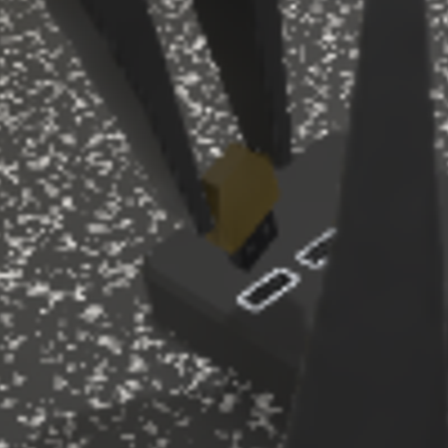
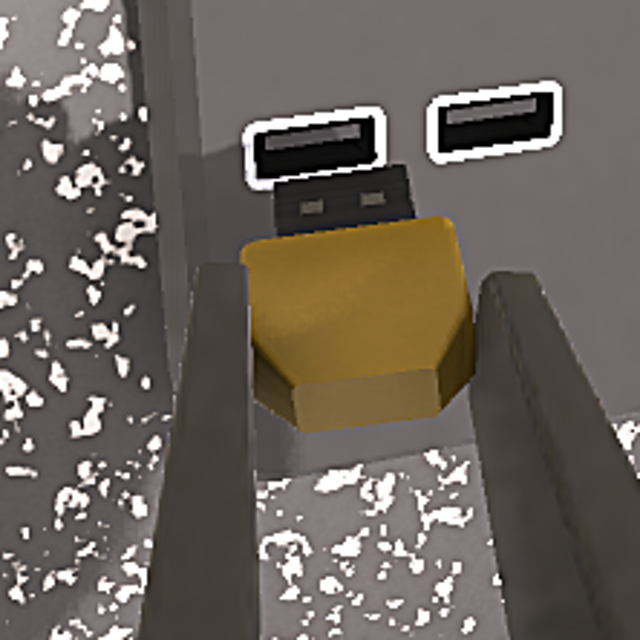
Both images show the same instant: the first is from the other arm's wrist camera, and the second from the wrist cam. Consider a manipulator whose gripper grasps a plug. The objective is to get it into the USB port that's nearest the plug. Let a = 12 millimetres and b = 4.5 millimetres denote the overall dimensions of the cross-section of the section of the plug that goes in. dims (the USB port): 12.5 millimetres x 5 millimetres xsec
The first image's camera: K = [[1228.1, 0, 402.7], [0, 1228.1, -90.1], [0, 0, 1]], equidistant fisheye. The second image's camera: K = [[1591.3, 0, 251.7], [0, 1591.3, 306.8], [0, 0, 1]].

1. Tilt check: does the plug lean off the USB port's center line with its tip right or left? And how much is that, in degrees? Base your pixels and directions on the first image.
right, 5.8 deg
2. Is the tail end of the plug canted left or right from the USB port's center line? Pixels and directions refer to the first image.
left
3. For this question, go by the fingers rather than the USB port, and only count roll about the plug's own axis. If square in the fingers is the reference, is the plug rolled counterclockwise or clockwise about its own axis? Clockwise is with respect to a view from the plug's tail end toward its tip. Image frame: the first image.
counterclockwise
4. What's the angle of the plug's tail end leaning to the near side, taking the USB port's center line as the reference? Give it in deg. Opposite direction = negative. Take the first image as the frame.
17.4
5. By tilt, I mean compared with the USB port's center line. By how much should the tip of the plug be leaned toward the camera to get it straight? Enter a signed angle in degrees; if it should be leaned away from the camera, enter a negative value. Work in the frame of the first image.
17.4°
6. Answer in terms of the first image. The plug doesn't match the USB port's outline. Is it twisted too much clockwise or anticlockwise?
anticlockwise
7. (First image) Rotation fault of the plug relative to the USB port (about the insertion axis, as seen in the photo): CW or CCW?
CCW
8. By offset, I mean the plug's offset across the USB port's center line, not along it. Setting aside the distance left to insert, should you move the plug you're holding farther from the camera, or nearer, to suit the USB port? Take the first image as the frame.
Farther
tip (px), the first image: (255, 249)
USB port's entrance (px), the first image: (268, 289)
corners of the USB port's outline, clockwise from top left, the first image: (240, 299), (279, 270), (295, 279), (256, 308)
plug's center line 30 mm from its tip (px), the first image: (226, 166)
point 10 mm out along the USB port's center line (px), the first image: (262, 254)
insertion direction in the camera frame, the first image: [0.06, 0.92, 0.39]
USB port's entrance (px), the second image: (315, 148)
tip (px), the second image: (341, 192)
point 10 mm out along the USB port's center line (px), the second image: (349, 180)
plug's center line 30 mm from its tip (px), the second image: (365, 394)
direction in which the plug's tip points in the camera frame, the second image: [-0.01, -0.56, 0.83]
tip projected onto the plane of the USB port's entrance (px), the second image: (299, 150)
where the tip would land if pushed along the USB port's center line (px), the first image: (262, 293)
